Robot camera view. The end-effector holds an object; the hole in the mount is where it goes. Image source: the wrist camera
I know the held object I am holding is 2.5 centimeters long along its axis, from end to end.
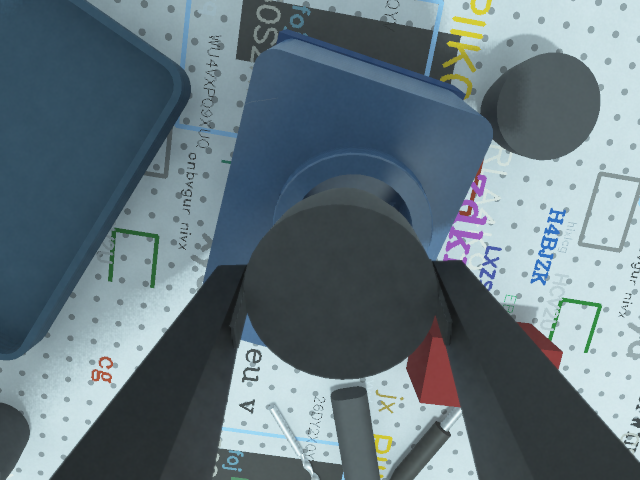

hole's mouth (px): (352, 231)
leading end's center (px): (345, 244)
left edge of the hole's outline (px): (292, 232)
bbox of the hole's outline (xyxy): [293, 174, 412, 283]
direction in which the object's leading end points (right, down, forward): [0.09, -0.34, 0.94]
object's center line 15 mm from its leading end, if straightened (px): (344, 280)
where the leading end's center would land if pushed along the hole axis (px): (345, 209)
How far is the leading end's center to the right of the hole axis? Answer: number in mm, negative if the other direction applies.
-1.7
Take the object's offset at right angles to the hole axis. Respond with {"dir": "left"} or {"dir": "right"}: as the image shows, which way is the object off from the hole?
{"dir": "left"}
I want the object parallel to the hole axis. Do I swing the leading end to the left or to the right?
left
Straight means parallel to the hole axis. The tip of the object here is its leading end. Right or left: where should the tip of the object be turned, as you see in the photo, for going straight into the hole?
left
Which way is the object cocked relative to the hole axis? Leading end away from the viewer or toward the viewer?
away
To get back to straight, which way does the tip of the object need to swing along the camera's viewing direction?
Toward the camera
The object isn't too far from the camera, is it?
No, it isn't.
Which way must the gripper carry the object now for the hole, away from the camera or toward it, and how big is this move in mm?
Away from the camera, 6.1 mm.
